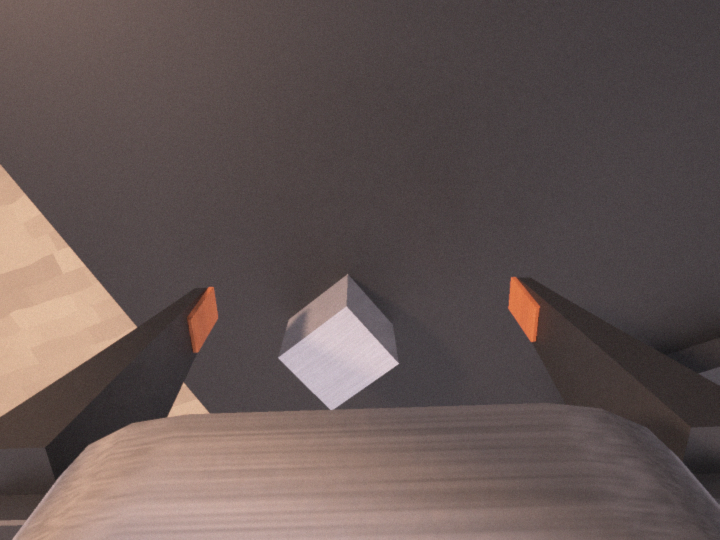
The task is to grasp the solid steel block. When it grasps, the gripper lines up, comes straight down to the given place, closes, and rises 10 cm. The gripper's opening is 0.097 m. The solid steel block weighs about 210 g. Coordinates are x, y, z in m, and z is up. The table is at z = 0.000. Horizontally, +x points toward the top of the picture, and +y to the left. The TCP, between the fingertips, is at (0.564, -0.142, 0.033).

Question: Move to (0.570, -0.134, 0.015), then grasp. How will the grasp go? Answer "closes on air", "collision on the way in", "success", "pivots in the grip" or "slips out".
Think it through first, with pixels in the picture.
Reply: Open fingertips: (204, 268) and (474, 259)
Their height above the table: 0.015 m
Way in: clear.
Between the pads: nothing. They close 0.004 m to the side of it.
Answer: closes on air

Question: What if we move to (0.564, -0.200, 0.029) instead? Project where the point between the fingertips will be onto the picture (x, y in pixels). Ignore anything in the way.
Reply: (532, 292)

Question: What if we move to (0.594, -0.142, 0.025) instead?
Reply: (362, 203)
